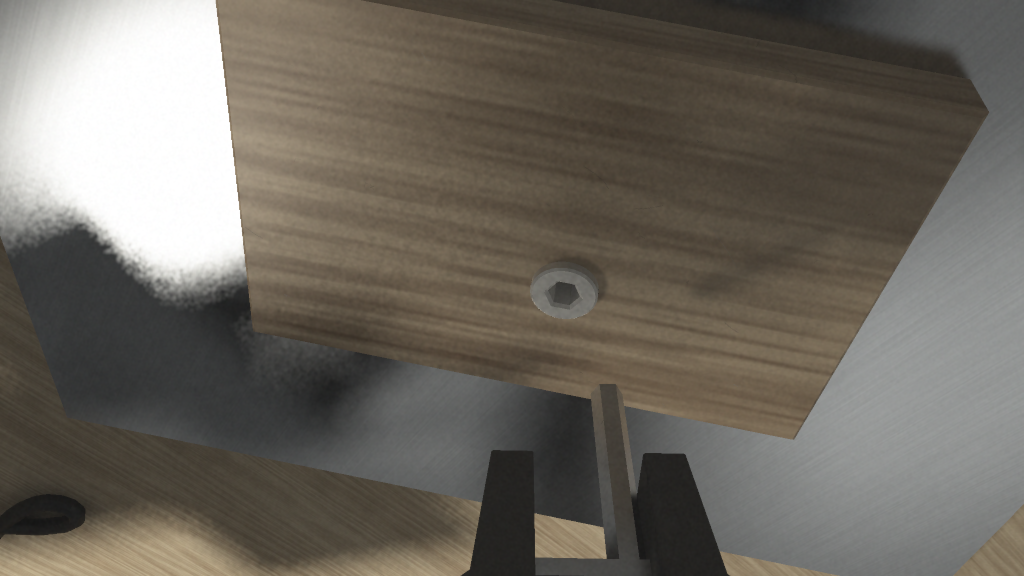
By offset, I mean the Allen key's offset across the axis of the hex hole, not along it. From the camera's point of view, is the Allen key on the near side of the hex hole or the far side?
The far side.

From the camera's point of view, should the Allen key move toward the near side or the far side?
Toward the near side.

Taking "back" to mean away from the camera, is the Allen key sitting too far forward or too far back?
too far back

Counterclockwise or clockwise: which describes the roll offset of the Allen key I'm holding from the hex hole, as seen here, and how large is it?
Counterclockwise, 7°.

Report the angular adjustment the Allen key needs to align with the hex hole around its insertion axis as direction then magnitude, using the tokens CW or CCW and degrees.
CW 7

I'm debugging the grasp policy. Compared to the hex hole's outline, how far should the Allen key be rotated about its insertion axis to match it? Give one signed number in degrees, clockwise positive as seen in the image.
7°

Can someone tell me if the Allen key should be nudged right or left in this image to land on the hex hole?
It should be nudged left.

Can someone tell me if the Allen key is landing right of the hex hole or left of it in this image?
It's landing right of it.

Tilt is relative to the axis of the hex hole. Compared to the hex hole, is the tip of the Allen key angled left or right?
Left.

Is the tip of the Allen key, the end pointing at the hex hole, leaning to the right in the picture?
No

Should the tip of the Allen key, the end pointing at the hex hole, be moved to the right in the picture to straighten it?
Yes

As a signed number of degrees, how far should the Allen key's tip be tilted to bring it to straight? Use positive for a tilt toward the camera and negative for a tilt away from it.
+6°

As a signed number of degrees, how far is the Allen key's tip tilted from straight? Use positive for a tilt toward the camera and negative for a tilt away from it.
-6°
